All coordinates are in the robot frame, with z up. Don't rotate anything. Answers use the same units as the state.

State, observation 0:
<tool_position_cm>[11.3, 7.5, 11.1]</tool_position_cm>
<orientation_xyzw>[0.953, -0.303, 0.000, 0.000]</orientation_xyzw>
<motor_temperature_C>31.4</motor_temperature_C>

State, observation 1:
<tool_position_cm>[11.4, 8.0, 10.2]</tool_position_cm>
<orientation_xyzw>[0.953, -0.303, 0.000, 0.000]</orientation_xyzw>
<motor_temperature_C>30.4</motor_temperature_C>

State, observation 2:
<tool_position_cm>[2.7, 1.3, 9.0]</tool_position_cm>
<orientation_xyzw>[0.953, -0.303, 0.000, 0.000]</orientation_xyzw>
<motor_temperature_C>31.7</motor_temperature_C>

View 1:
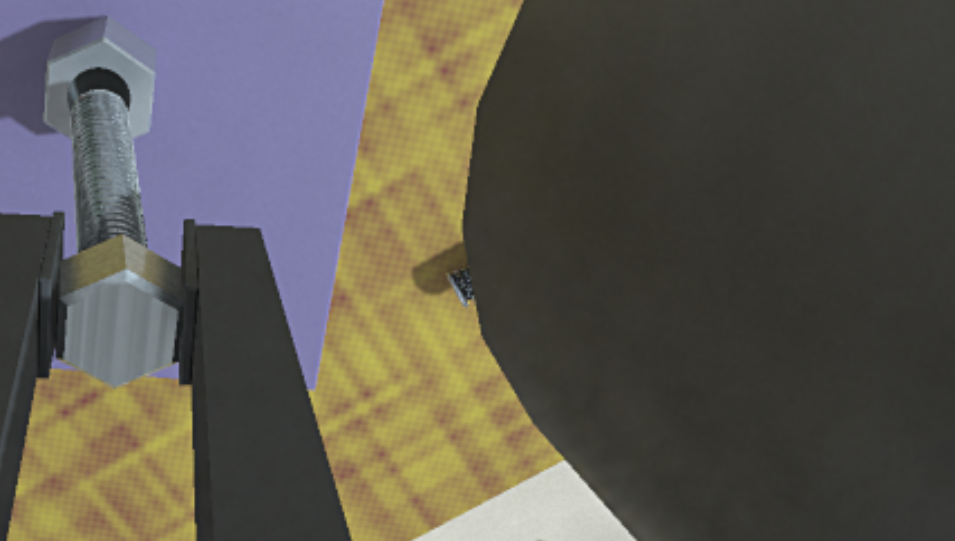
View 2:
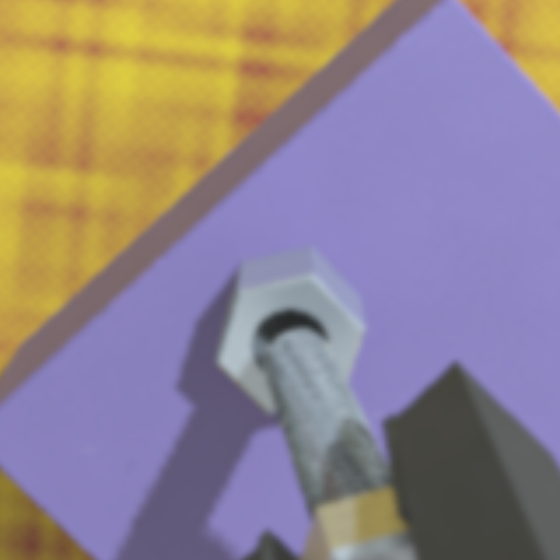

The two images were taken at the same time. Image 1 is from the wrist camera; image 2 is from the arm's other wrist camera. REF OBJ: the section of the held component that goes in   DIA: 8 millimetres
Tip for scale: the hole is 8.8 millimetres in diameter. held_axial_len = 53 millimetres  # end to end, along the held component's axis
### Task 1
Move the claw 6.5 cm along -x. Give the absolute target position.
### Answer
[-3.8, 1.3, 9.0]
